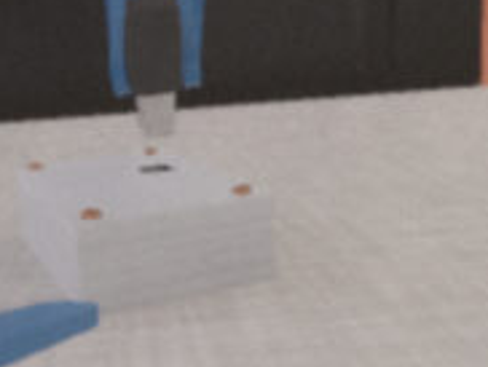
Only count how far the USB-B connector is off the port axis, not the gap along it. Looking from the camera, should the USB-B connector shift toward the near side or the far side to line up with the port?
Far side
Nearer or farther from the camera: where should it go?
farther
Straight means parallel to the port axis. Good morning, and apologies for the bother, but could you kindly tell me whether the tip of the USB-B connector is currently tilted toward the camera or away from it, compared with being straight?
Away
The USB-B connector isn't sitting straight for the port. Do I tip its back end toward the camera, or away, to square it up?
Away
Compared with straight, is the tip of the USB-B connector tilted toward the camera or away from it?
The tip is tilted 19° away from the camera.
